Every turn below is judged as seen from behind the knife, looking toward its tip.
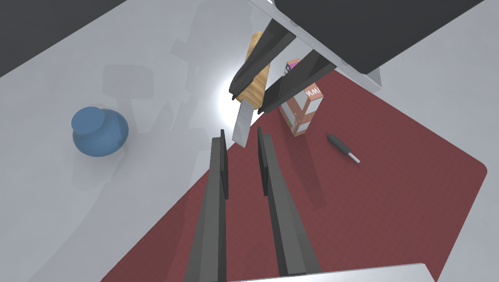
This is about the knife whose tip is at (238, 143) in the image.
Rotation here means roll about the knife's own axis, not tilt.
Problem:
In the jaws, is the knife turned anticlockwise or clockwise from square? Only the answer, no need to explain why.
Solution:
Anticlockwise

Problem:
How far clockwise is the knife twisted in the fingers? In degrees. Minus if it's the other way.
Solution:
-11

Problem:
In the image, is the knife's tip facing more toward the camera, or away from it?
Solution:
Toward
